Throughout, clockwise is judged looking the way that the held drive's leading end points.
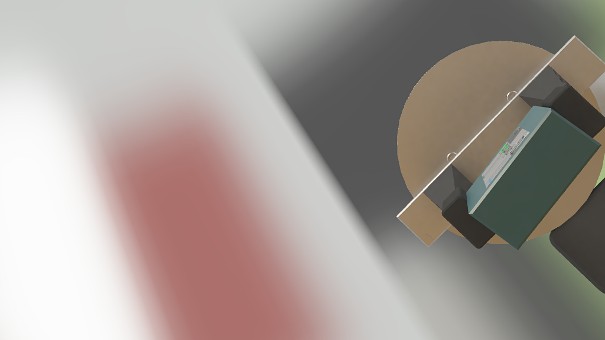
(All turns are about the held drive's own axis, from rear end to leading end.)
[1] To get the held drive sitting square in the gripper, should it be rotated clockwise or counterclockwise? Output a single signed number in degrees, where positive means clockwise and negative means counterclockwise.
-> -7
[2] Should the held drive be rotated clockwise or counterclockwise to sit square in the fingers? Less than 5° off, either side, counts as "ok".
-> counterclockwise
